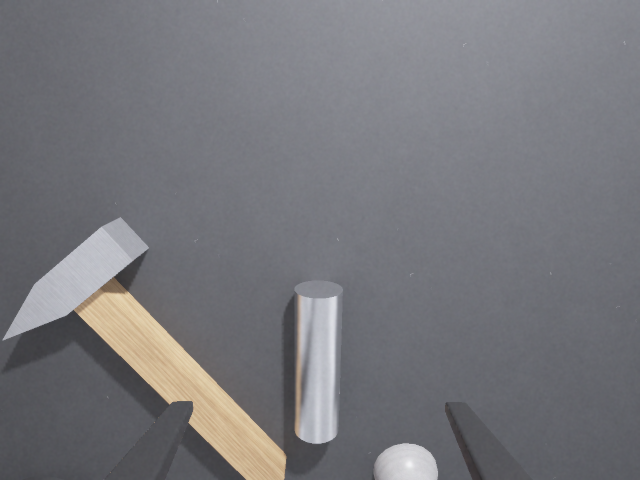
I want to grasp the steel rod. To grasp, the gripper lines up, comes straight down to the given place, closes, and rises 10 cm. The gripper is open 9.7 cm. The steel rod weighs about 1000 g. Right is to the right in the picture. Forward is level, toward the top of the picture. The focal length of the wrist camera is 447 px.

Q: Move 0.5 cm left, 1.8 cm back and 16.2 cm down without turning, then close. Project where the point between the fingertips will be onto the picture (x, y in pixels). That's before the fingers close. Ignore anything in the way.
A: (312, 291)

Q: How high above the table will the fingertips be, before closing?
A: 2.3 cm

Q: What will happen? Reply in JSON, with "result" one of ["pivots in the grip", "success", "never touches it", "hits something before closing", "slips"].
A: {"result": "slips"}
